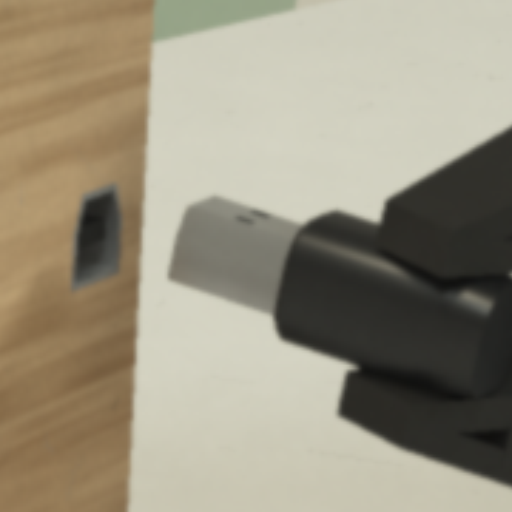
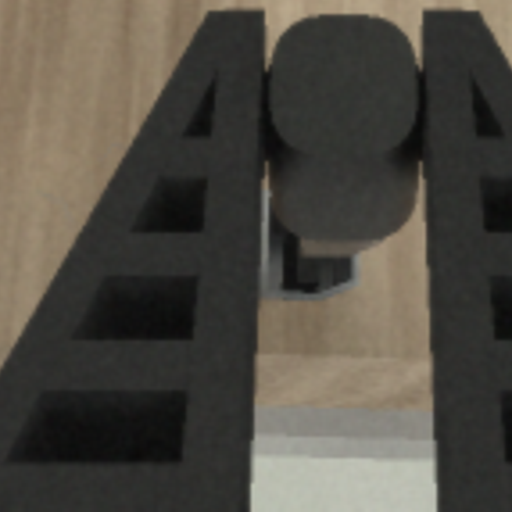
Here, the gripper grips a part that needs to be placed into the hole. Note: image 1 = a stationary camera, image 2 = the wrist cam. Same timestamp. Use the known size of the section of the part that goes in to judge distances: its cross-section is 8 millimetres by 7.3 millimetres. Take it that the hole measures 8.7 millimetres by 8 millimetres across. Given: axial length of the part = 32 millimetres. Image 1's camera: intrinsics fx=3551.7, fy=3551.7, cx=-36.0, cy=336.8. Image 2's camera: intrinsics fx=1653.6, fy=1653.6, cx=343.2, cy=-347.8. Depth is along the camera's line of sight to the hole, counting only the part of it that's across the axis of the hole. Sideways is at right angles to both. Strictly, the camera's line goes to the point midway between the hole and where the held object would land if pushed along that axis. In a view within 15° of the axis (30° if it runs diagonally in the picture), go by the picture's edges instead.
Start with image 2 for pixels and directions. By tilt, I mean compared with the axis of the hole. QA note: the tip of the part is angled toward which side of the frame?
Right
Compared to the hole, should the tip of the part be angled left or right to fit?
Left.
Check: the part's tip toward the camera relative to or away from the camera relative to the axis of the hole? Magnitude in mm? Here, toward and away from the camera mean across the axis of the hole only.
Away, 1.0 mm
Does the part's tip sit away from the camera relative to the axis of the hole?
Yes
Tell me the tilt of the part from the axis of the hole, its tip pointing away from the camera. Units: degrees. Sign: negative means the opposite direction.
5
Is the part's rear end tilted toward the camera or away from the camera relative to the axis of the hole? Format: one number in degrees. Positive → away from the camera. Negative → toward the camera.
-5
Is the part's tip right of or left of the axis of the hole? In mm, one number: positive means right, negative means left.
1.2
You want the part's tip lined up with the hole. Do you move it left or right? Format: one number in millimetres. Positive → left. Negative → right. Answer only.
1.2
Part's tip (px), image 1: [192, 235]
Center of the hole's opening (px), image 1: [97, 235]
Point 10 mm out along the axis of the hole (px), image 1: [190, 250]
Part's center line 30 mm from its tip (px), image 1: [480, 332]
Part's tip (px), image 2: [343, 210]
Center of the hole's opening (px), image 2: [310, 245]
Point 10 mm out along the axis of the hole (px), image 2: [326, 213]
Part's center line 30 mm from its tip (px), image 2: [343, 92]
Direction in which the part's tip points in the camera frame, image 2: [0.00, 0.57, 0.82]
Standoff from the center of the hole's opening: 10.2 mm
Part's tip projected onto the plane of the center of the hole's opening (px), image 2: [326, 242]
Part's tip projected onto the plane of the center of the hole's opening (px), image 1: [96, 220]
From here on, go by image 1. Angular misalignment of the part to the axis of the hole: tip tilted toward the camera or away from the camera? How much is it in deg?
Toward, 3 degrees
